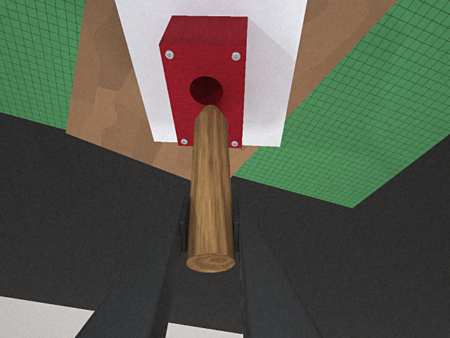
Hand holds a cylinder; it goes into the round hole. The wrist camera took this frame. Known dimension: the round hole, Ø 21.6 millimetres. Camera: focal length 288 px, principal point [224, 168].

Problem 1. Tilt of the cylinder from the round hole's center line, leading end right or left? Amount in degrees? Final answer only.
6 deg left

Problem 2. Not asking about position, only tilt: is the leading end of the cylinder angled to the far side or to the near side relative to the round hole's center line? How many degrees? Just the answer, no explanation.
2 deg to the far side

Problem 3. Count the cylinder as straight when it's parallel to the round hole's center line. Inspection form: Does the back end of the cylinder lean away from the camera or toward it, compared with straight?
The back end leans 2° toward the camera.

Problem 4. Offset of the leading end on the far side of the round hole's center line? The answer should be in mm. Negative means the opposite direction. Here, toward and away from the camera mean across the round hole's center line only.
+12.7

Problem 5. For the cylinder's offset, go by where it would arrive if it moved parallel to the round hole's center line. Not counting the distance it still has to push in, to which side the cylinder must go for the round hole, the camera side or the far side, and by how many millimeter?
To the camera side, 12.7 mm.
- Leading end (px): [210, 111]
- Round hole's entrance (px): [206, 91]
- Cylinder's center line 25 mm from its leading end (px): [210, 137]
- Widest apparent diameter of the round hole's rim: 34 px
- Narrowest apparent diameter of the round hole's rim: 28 px
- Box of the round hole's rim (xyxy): [189, 76, 223, 105]
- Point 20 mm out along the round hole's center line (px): [202, 111]
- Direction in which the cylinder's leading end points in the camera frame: [-0.03, -0.76, 0.65]
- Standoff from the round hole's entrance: 3.0 mm
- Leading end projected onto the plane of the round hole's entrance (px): [211, 108]
